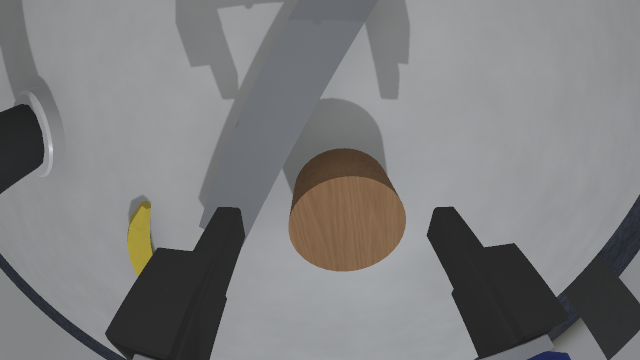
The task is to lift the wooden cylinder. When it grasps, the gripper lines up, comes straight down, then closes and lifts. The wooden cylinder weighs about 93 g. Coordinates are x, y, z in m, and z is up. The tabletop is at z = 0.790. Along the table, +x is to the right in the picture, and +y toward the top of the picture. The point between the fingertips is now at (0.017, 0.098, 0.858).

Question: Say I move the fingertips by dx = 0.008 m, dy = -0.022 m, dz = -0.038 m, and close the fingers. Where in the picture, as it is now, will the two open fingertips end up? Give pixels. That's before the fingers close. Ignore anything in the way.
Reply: (277, 215) and (413, 214)

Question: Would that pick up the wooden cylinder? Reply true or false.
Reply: true

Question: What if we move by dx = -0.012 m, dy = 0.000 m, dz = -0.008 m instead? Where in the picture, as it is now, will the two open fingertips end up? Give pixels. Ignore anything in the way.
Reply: (225, 211) and (401, 212)

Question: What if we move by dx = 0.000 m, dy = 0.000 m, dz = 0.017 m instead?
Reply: (234, 247) and (442, 244)

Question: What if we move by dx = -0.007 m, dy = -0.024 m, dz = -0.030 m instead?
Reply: (249, 225) and (392, 225)

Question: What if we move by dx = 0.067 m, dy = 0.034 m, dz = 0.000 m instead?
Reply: (404, 149) and (546, 157)

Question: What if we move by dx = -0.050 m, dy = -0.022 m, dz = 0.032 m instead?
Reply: (139, 293) and (322, 314)

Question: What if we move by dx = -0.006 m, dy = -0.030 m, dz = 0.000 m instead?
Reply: (242, 268) and (405, 267)

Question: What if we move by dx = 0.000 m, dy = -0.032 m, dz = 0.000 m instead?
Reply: (254, 271) and (415, 269)

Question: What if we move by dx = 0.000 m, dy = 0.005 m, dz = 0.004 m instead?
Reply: (239, 218) and (434, 217)
